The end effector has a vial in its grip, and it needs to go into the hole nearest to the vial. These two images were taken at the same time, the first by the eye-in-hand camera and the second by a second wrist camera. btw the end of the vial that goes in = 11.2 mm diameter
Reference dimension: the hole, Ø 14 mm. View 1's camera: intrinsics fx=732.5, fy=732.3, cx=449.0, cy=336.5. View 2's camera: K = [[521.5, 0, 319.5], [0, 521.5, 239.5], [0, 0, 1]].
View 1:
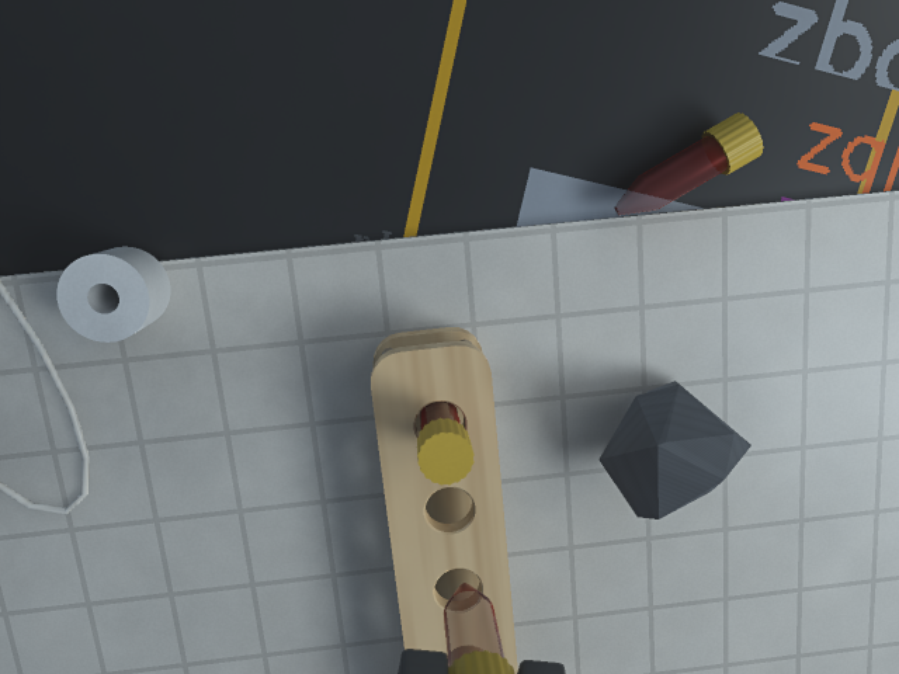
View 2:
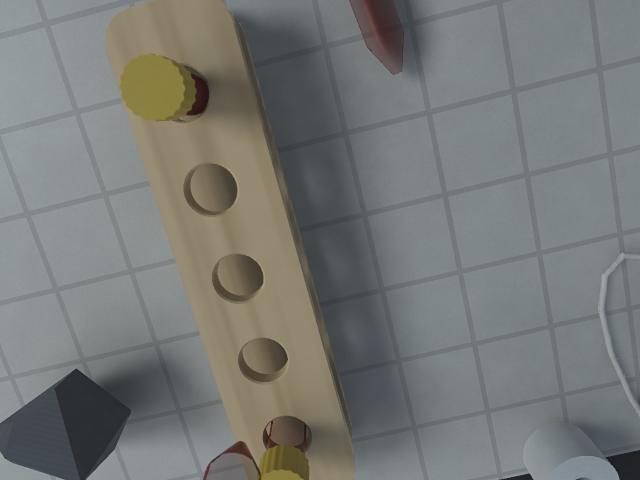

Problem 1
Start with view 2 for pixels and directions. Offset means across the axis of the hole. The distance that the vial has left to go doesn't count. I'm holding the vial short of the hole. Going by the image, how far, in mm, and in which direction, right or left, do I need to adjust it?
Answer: 0.6 mm, right
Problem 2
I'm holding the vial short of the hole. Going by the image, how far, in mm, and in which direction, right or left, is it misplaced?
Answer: 0.6 mm, left
